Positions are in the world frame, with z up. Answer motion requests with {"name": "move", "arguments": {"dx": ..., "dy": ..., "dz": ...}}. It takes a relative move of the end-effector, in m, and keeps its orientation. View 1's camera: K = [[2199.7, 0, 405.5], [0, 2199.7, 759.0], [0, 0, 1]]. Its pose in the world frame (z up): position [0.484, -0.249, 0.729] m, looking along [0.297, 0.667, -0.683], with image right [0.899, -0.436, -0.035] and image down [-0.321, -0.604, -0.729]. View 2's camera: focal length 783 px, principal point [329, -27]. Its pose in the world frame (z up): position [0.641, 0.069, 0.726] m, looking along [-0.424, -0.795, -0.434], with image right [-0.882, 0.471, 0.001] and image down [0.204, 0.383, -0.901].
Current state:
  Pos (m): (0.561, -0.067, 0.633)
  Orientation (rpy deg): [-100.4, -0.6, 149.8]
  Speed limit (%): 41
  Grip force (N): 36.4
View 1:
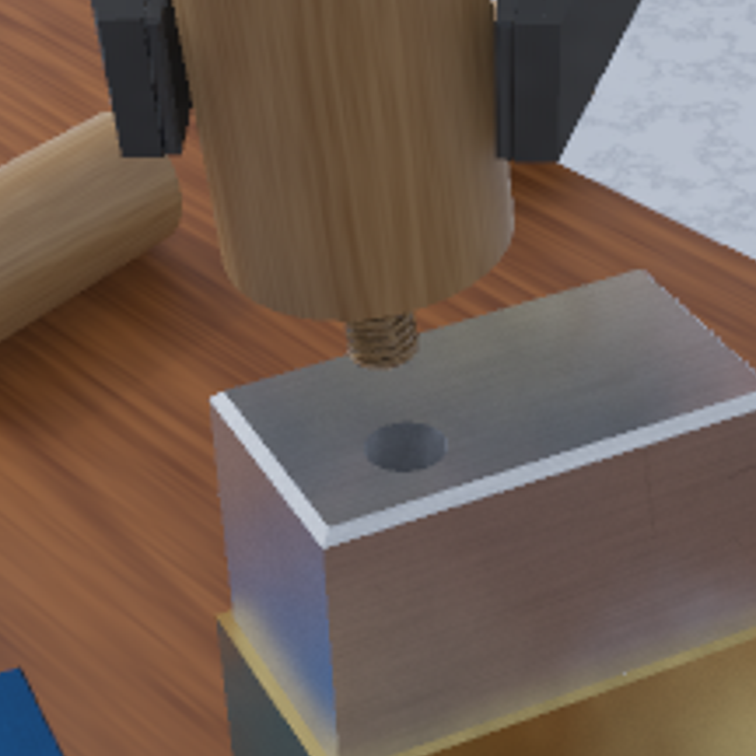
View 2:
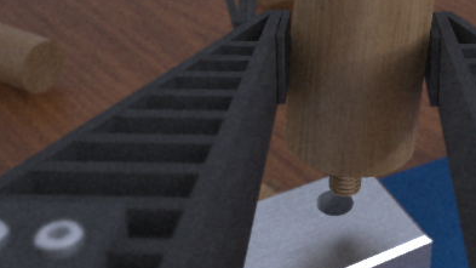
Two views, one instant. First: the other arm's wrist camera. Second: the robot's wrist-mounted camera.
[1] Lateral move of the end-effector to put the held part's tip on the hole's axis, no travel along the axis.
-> {"name": "move", "arguments": {"dx": 0.000, "dy": -0.005, "dz": 0.000}}
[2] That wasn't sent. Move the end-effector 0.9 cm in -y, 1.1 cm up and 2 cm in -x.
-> {"name": "move", "arguments": {"dx": -0.020, "dy": -0.009, "dz": 0.011}}
